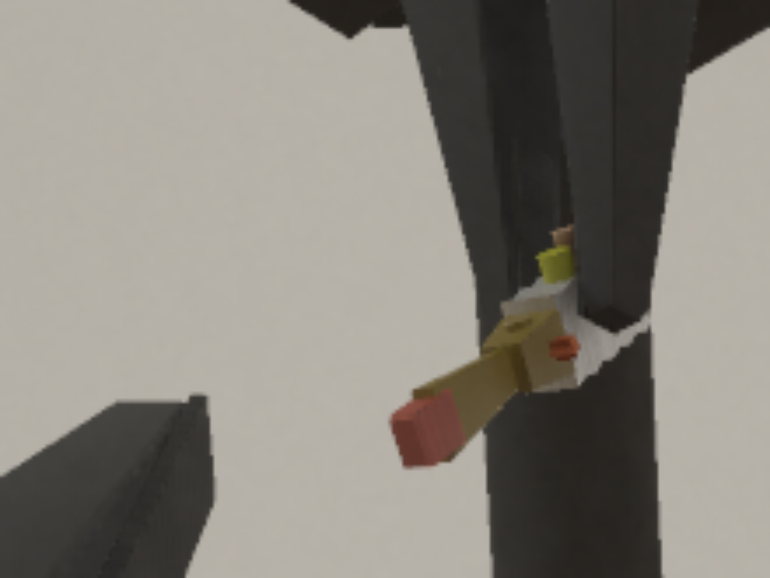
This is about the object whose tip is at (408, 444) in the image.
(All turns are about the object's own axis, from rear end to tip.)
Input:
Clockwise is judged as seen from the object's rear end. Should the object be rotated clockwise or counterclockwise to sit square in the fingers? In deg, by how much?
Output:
Clockwise, 15 deg
